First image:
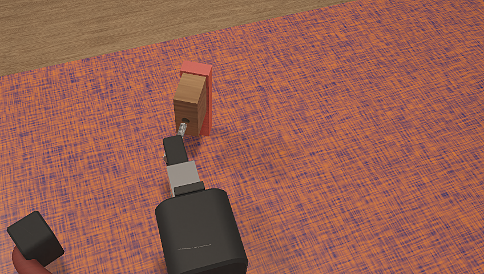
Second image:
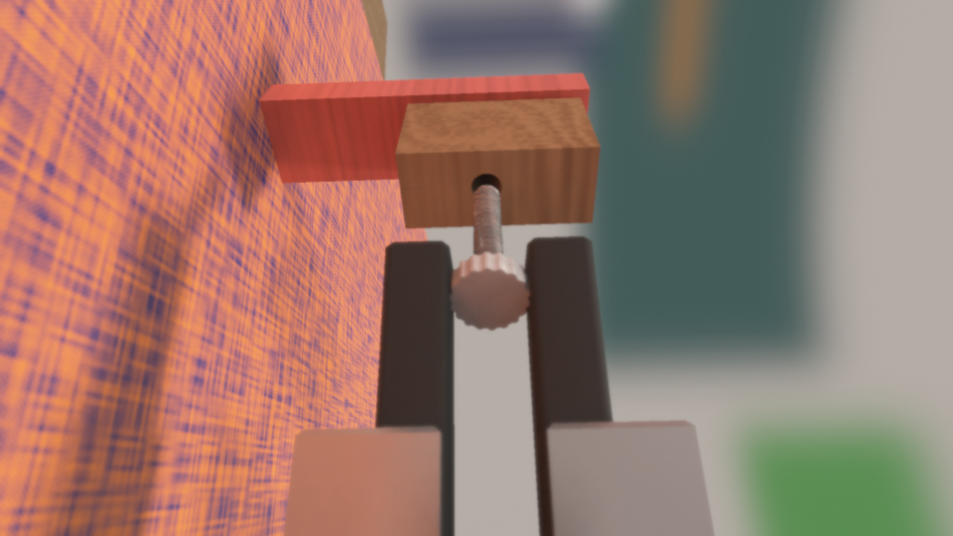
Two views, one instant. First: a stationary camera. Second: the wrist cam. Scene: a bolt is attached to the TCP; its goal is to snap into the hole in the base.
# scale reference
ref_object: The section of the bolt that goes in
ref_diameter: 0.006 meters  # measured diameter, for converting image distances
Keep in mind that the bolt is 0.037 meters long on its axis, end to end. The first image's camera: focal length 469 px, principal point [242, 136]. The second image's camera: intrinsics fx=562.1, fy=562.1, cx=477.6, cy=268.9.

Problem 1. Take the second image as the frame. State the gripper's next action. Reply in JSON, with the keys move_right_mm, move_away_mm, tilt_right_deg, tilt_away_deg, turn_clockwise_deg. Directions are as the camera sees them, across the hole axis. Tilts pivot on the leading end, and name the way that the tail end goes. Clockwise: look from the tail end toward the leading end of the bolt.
{"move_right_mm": 0.0, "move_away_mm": 0.4, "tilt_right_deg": 0, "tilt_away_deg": 0, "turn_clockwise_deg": 0}
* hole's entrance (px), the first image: [185, 120]
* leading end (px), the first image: [183, 124]
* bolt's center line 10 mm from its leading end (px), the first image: [180, 134]
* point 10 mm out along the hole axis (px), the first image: [182, 129]
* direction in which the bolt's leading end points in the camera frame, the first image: [0.19, -0.79, 0.58]
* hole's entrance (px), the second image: [486, 187]
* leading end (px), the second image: [486, 196]
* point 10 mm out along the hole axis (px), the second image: [487, 209]
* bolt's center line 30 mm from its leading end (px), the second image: [488, 277]
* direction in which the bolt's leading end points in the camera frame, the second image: [0.00, -0.61, 0.80]
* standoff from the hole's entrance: 4.8 mm
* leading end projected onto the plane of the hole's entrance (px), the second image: [486, 185]
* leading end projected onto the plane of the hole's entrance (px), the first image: [185, 120]
